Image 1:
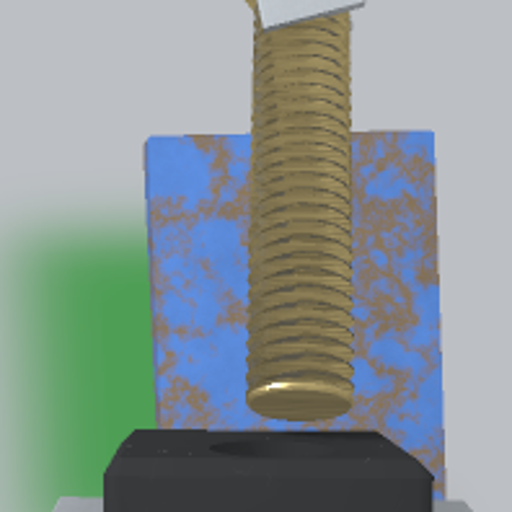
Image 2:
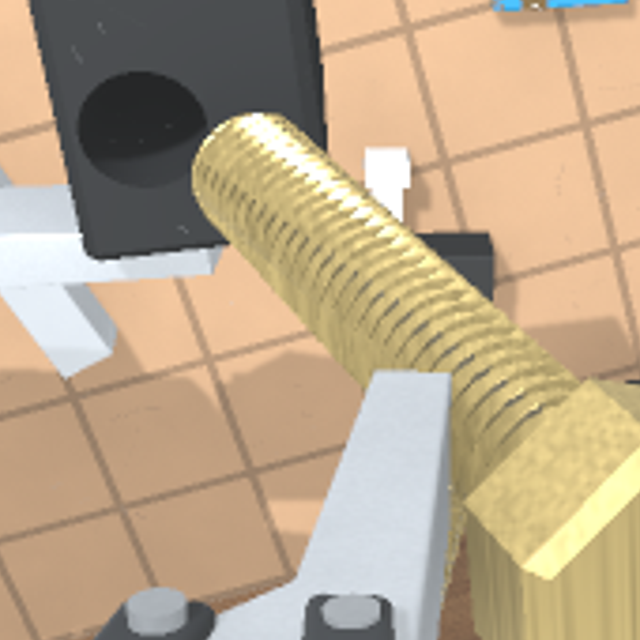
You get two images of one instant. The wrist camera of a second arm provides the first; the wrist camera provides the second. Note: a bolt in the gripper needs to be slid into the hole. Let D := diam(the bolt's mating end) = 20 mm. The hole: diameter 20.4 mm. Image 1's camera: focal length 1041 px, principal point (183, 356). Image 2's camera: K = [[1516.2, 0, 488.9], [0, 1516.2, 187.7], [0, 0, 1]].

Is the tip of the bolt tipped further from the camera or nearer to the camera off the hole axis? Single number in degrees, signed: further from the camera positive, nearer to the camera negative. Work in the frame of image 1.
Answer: -24
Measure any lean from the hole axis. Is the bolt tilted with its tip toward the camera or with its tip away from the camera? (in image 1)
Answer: It's tilted 24° with its tip toward the camera.
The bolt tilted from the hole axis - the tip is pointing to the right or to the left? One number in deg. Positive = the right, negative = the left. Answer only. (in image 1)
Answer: 0
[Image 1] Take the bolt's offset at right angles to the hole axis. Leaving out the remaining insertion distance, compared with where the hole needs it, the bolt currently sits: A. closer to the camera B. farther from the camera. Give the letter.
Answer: B
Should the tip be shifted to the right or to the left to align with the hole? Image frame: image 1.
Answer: left
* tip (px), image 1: (299, 406)
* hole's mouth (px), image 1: (271, 448)
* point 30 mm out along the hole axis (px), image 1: (273, 263)
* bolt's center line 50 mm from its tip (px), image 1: (300, 161)
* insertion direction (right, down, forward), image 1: [-0.01, 1.00, 0.05]
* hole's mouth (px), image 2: (143, 130)
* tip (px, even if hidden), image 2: (248, 167)
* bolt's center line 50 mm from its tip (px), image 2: (392, 312)
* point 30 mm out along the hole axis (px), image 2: (125, 218)
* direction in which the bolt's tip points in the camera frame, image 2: [-0.51, -0.39, 0.77]
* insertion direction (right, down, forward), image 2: [-0.12, -0.45, 0.89]
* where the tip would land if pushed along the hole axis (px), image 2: (249, 153)
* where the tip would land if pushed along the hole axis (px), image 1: (299, 436)
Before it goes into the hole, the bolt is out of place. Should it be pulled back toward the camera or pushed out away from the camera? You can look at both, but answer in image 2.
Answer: Pulled back
